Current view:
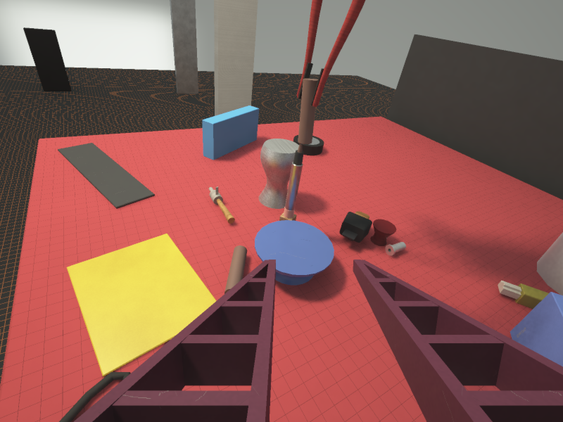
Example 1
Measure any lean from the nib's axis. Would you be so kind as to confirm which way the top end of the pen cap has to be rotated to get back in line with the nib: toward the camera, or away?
Toward
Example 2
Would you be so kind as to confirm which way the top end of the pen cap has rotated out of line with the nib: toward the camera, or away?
Away
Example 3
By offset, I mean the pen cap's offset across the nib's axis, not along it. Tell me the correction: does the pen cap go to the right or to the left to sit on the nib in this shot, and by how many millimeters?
To the left, 3.1 millimeters
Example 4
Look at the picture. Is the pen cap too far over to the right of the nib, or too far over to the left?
right
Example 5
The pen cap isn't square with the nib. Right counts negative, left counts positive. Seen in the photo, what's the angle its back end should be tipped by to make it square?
-5°
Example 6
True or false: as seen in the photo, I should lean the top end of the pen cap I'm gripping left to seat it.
False
